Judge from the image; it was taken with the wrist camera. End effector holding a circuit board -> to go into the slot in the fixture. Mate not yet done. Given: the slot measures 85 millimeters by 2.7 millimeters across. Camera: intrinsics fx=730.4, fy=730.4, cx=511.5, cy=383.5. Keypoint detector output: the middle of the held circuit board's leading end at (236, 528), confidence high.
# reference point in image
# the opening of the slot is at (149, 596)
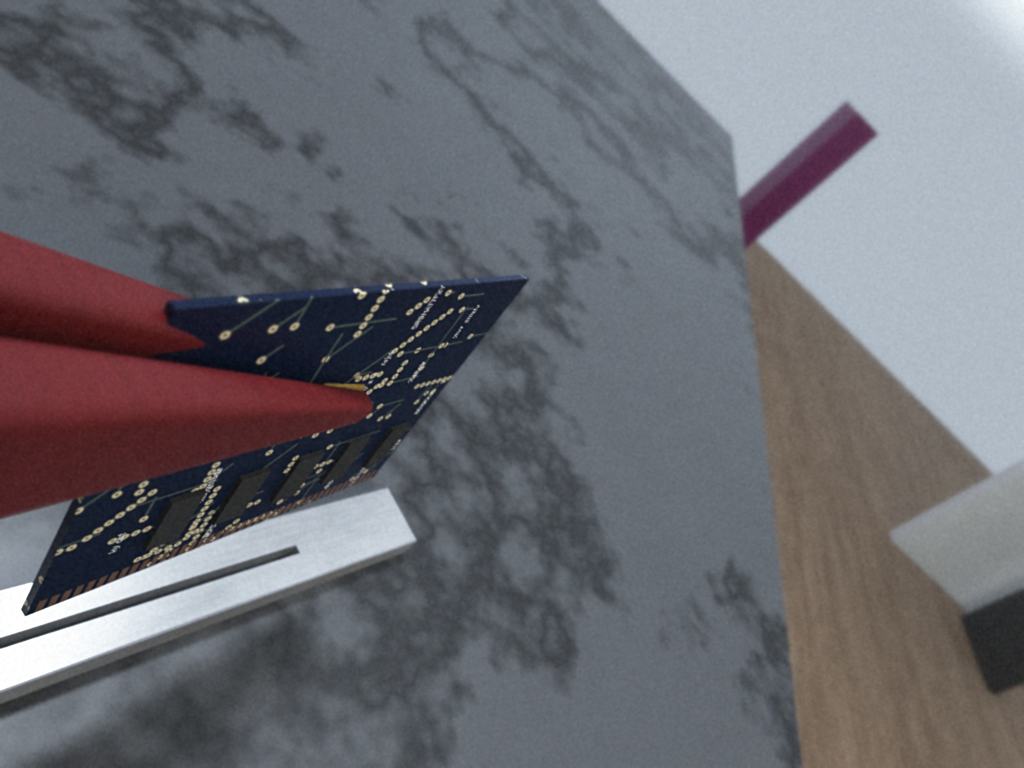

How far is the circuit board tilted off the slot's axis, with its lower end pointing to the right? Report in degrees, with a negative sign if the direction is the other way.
5
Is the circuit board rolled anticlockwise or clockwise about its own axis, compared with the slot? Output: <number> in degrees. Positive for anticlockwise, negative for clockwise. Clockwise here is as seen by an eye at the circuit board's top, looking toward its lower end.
7
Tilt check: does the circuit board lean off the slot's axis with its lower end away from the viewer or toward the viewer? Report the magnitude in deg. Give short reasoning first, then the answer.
If it were straight, the circuit board would be seen about 37° from end-on
It's seen about 41° from end-on
Its top leans 41 - 37 = 4° away from the viewer, so its lower end points toward the viewer
=> Toward, 4 degrees
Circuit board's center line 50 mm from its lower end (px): (346, 367)
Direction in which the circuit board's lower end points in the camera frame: [-0.57, 0.67, 0.48]
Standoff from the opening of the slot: 37.8 mm
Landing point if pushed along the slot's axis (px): (167, 606)
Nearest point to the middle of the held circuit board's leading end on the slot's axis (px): (217, 516)
